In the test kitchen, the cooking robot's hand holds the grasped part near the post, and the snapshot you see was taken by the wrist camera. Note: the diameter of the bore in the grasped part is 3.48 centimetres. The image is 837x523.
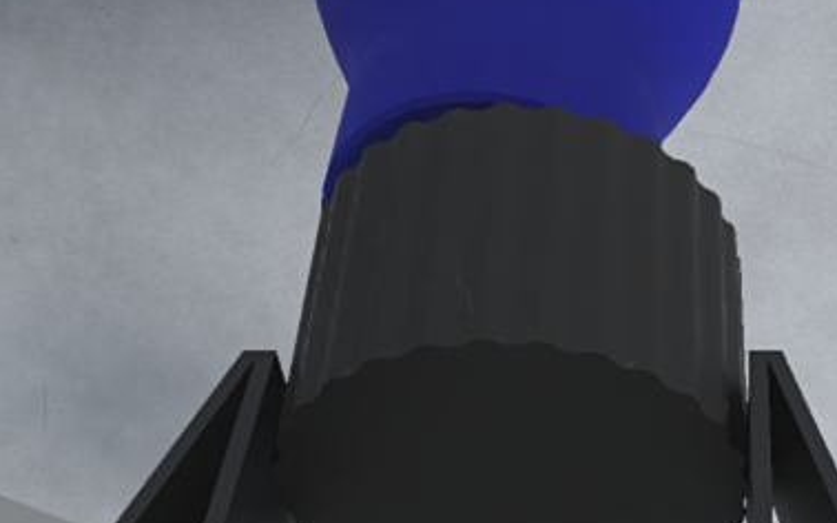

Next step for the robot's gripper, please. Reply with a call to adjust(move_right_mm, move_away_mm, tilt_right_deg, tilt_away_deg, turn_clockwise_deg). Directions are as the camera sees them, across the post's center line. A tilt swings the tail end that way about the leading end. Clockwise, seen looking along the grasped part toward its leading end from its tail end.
adjust(-4.4, 3.2, -2, -3, 0)
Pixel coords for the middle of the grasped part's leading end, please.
[531, 268]
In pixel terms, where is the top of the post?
[490, 235]
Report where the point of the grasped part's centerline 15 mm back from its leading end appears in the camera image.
[522, 388]
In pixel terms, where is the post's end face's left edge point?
[326, 210]
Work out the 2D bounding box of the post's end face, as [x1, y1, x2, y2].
[327, 101, 650, 348]
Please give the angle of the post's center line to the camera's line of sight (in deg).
41°
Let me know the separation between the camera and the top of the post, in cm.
15.5 cm
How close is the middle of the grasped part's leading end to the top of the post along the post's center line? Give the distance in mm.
7.5 mm
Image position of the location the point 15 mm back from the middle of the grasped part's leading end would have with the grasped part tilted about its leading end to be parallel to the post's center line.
[518, 381]
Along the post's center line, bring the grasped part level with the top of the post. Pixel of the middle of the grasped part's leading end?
[537, 218]
